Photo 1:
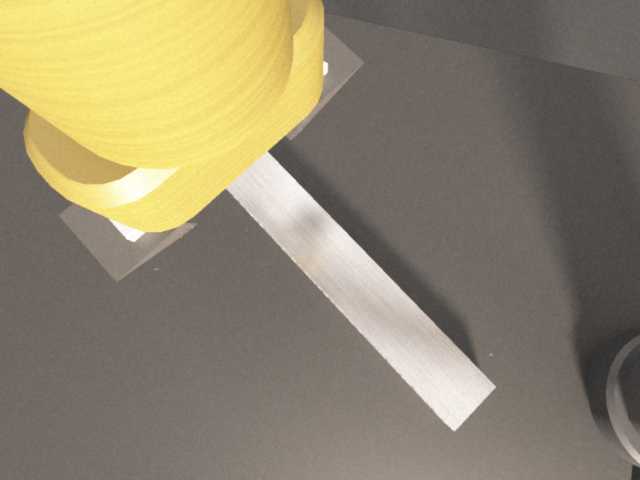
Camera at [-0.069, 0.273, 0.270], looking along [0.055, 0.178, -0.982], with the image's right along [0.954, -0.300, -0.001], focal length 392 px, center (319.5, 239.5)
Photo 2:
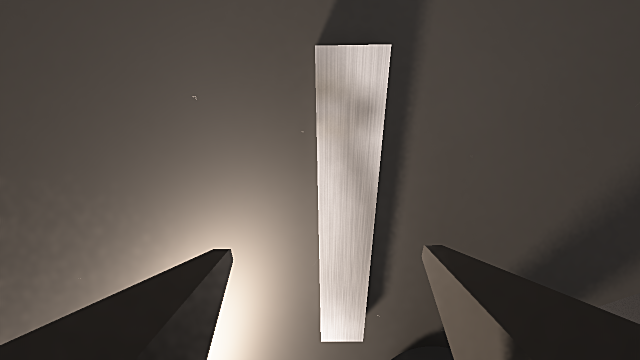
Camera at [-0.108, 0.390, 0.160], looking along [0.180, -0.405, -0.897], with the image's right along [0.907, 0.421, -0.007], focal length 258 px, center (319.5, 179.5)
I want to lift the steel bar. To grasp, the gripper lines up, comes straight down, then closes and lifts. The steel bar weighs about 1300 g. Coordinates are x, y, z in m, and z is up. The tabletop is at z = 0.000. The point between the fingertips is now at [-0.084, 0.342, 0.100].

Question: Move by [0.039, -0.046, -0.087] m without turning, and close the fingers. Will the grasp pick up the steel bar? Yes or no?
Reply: Yes

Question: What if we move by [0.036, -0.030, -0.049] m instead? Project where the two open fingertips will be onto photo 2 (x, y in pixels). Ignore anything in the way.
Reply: [308, 251] and [414, 249]

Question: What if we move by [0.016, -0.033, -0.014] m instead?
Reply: [258, 299] and [396, 297]
